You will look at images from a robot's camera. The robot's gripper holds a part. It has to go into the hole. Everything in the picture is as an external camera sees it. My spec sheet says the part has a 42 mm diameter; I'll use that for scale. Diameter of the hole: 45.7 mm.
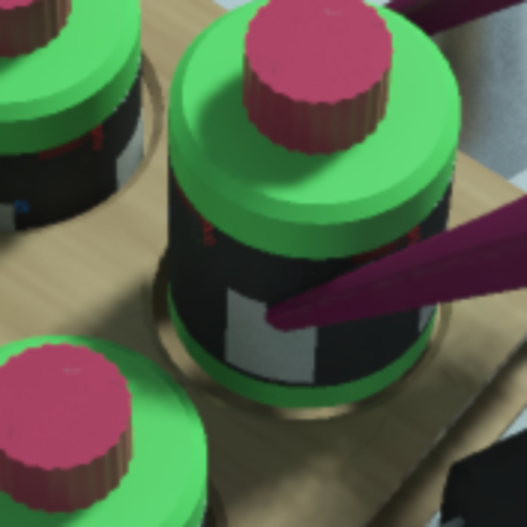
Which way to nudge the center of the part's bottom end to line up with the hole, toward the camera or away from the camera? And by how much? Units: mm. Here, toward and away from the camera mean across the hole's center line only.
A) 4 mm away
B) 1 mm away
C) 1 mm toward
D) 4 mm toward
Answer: A
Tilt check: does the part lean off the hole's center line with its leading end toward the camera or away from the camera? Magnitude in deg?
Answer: 0°
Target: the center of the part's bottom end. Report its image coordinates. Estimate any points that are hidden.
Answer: (302, 302)
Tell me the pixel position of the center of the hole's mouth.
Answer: (297, 292)
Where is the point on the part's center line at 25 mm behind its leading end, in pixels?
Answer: (308, 208)
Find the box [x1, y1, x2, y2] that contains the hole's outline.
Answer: [151, 175, 441, 415]
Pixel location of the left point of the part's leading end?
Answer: (181, 296)
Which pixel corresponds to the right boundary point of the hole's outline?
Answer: (441, 299)
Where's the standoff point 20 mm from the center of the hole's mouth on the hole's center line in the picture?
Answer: (300, 218)
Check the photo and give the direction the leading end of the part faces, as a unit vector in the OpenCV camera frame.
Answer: [-0.07, 0.55, 0.83]
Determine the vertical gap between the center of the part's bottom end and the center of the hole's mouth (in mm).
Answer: 3 mm
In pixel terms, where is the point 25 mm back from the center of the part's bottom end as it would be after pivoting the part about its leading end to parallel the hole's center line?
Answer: (307, 209)
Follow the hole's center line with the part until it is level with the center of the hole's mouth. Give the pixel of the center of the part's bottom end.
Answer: (302, 311)
